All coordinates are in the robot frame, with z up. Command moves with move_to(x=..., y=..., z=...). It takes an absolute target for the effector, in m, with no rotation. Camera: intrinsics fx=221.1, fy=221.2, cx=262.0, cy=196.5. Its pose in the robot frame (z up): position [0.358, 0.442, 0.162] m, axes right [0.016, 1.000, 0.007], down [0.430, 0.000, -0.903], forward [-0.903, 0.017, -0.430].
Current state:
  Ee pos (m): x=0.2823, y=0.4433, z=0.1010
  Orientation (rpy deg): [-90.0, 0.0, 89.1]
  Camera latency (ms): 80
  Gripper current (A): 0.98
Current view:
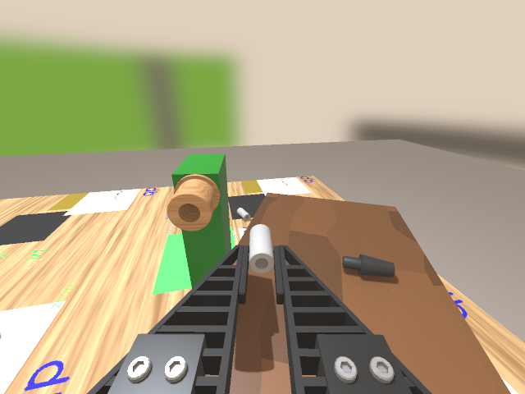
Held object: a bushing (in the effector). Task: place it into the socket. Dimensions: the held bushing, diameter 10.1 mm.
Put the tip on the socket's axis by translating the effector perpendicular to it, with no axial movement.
move_to(x=0.2841, y=0.4077, z=0.1070)

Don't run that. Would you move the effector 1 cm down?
move_to(x=0.2823, y=0.4433, z=0.0910)
